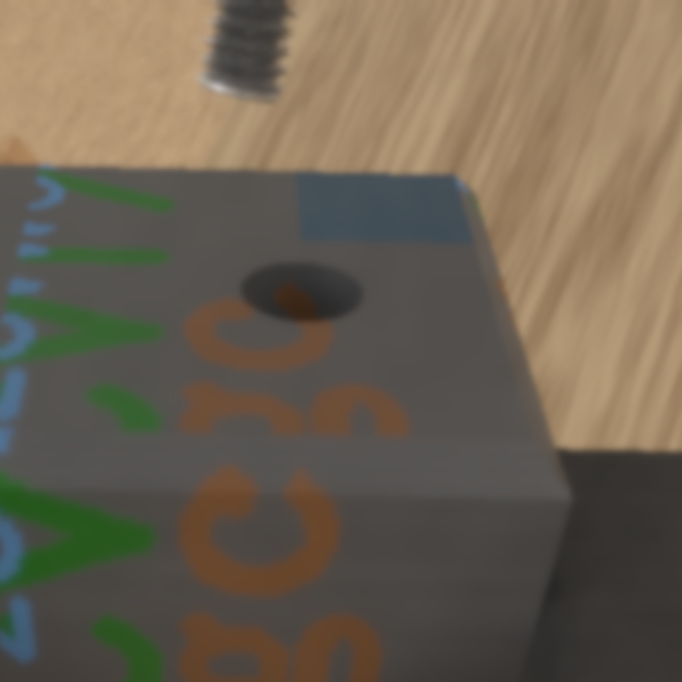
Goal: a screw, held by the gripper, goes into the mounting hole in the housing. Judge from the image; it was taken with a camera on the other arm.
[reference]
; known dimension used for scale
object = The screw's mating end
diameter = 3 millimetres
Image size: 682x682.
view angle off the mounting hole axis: 63°
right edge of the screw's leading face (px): (282, 102)
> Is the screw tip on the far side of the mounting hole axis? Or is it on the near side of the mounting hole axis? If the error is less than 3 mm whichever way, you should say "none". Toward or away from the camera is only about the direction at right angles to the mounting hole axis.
none
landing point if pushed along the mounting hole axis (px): (232, 281)
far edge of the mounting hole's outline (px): (302, 262)
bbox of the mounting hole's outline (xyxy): [240, 262, 363, 322]
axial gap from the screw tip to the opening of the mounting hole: 6.5 mm
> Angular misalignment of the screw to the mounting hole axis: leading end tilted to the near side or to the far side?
near side
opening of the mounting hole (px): (301, 291)
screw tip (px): (238, 92)
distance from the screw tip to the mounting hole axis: 2.6 mm
